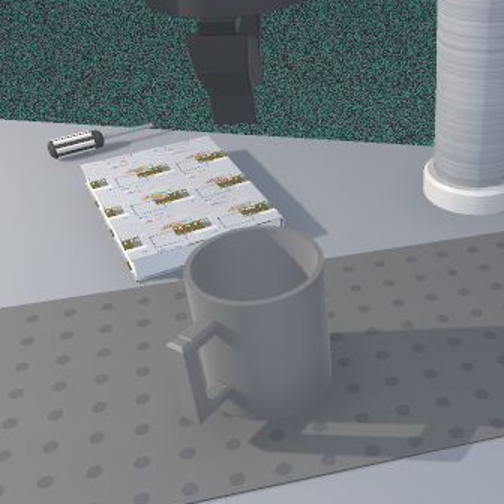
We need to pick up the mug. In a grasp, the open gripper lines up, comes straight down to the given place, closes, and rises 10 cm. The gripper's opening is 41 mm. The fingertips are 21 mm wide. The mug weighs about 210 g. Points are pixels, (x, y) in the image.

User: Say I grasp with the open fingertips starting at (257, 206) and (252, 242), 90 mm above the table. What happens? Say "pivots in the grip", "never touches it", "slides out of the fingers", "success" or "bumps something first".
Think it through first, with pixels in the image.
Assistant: Way in: clear.
Between the pads: nothing. They close 3 mm short of it.
Answer: never touches it
